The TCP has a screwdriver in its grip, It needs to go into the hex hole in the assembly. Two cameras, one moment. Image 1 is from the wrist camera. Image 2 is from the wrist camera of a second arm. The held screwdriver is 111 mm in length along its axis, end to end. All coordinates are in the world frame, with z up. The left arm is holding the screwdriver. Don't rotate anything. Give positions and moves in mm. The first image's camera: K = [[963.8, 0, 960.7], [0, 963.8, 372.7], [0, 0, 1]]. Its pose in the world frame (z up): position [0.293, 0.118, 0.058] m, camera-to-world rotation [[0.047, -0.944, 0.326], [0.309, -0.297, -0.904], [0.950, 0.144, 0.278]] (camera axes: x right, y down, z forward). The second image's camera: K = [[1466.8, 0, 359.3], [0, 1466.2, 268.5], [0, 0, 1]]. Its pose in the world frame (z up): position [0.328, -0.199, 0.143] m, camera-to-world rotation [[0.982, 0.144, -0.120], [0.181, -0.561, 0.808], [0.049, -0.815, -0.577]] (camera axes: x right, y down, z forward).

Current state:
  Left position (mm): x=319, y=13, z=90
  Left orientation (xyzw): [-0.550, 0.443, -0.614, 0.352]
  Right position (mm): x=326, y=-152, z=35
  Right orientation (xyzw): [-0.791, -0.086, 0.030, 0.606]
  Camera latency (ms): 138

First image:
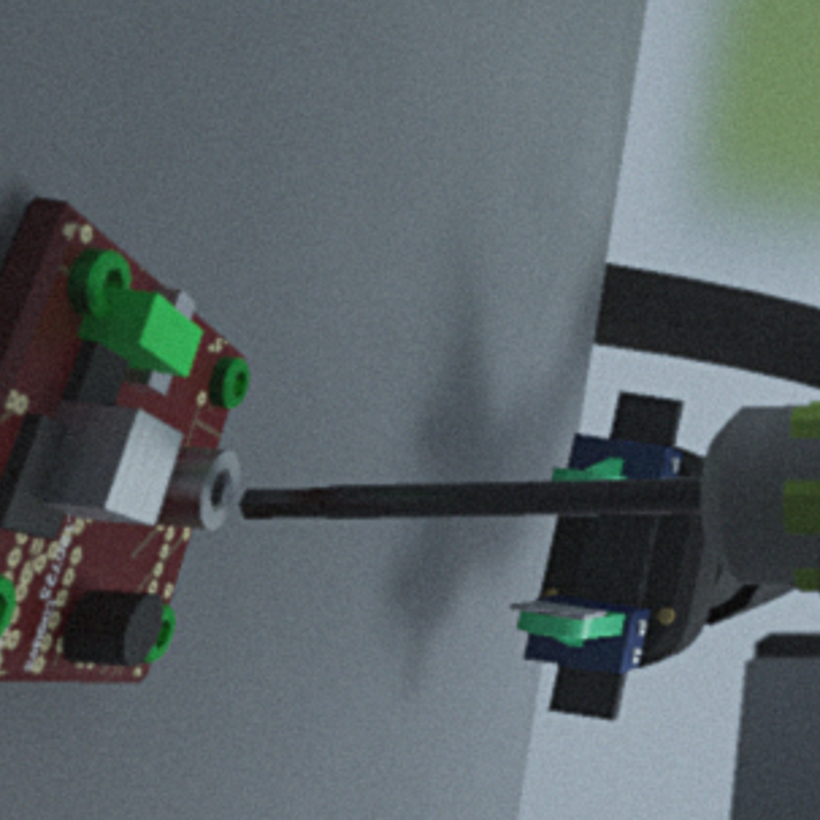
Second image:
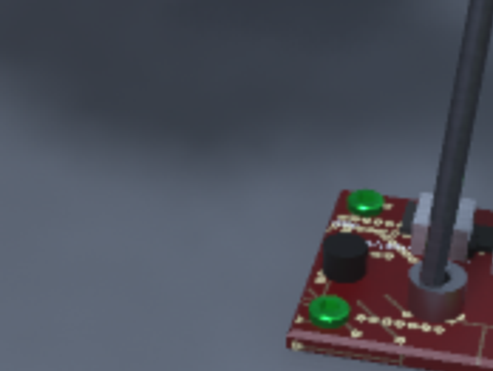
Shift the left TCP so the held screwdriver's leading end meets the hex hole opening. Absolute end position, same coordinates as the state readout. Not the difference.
x=320, y=18, z=88
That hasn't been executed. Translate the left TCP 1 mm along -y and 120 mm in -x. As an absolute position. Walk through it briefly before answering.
Now at x=319, y=13, z=90
Move by x=-120, y=-1, z=0
x: 319 - 120 = 199
y: 13 - 1 = 12
z: 90 + 0 = 90
Final answer: x=199, y=12, z=90
